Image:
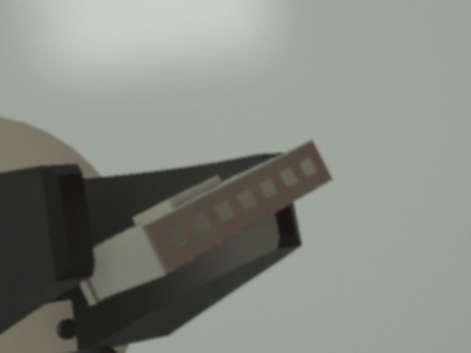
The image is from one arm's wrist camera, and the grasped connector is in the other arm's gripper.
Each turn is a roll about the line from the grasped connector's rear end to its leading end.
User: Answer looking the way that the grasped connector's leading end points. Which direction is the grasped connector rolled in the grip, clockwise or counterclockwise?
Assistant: clockwise
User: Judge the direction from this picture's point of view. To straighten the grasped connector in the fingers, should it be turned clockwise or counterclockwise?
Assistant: clockwise
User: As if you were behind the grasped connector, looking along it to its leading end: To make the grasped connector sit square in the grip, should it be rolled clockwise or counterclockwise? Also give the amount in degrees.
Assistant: counterclockwise, 18 degrees
